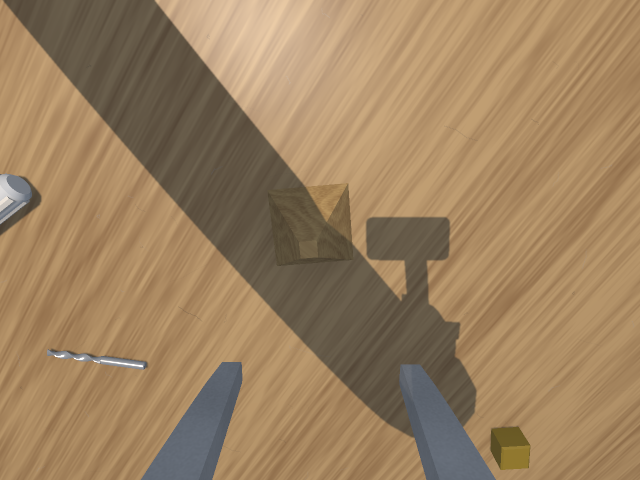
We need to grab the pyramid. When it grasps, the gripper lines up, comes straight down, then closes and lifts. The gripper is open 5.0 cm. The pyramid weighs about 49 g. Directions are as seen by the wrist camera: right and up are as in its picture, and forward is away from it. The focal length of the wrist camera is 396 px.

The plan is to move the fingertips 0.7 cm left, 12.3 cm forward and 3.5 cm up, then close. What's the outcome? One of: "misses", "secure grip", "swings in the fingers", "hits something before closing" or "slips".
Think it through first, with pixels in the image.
Open fingertips: (270, 249) and (349, 250)
Their height above the table: 4.9 cm
Way in: clear.
The fingers overlap it by 0.9 cm from their tips.
Width at the pads: 1.8 cm
Once gripped, the pads press on it about 25° from head-on.
Weight: about 49 g
Center of mass: (310, 232), 0.4 cm horizontally from the middle of where it's gripped
The pads can hold that.
Answer: secure grip

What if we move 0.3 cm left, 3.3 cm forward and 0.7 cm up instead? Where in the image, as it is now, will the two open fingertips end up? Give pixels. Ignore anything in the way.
(251, 326) and (376, 327)

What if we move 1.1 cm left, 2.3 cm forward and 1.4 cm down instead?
(224, 388) and (357, 390)

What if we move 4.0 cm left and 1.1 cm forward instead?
(133, 360) and (278, 362)

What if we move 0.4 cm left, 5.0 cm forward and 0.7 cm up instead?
(255, 317) and (368, 318)

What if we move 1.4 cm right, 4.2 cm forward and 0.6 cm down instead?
(294, 353) and (413, 354)

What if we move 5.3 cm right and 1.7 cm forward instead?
(398, 354) and (537, 356)
